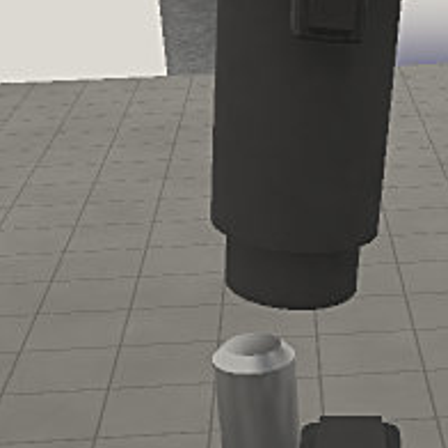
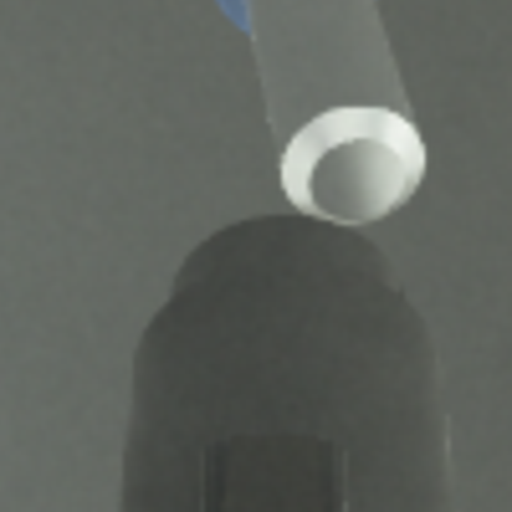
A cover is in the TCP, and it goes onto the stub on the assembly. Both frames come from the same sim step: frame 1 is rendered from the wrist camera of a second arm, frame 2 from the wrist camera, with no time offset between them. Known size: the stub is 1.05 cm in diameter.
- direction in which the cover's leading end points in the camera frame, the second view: [-0.02, -0.53, 0.85]
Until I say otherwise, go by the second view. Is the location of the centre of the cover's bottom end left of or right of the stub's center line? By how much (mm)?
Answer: 7.0 mm left
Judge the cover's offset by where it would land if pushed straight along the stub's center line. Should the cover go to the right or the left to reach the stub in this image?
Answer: The right
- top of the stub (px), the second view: x=357, y=180
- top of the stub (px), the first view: x=252, y=344
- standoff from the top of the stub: 4.5 mm
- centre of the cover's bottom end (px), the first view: x=290, y=285
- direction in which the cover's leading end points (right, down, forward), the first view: [-0.10, 0.86, 0.50]
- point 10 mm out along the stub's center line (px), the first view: x=246, y=268
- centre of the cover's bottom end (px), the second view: x=287, y=309
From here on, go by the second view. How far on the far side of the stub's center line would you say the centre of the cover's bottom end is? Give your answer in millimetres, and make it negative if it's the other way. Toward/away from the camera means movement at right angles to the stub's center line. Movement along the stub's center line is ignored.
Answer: 6.5
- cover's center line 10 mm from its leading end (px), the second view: x=287, y=399
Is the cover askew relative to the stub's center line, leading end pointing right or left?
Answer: right
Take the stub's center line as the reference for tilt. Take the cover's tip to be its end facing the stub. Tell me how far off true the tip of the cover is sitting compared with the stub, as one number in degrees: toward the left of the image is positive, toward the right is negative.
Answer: -7°
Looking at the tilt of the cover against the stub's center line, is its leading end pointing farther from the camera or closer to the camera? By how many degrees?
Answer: 3° farther
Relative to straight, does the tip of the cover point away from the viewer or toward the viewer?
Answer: away
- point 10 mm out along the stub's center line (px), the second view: x=379, y=263
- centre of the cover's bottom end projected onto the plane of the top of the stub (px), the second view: x=279, y=272
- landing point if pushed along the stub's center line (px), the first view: x=292, y=317
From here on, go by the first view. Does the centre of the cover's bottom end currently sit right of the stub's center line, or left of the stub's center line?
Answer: right
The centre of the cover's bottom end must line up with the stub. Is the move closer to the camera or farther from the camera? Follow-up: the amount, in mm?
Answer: 7.9 mm closer
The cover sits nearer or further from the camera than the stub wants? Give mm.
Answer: Further, 7.9 mm.
